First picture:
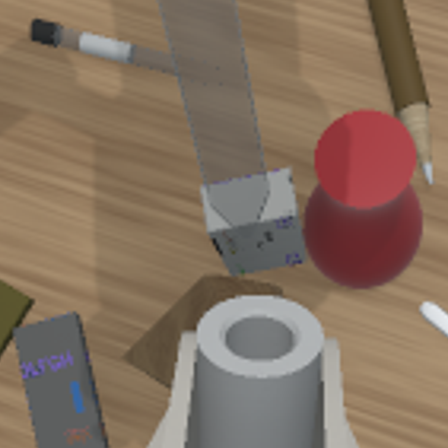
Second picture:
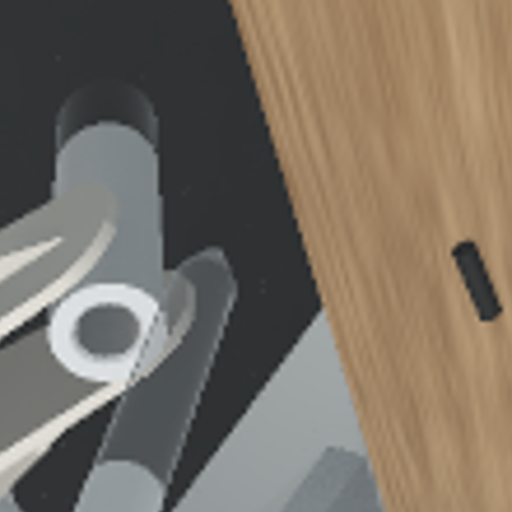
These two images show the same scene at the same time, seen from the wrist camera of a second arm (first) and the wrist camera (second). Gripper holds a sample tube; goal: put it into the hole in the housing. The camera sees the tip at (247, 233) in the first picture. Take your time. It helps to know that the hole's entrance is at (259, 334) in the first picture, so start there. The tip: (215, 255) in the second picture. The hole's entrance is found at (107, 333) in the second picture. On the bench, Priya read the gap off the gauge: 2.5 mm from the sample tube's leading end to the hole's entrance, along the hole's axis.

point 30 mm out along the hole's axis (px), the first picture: (268, 127)
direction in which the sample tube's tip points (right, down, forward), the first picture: [0.17, 0.56, 0.81]
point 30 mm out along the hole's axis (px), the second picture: (109, 472)
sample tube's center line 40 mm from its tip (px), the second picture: (143, 442)
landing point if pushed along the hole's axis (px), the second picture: (214, 244)
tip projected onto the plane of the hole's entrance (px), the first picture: (246, 247)
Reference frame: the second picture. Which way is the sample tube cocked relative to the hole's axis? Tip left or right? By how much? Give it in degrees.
right, 15°
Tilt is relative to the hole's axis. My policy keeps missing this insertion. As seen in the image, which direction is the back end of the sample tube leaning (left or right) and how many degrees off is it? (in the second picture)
Left, 15 degrees
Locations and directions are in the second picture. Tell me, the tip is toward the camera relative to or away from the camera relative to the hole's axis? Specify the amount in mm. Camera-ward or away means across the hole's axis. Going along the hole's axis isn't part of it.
toward, 13.0 mm
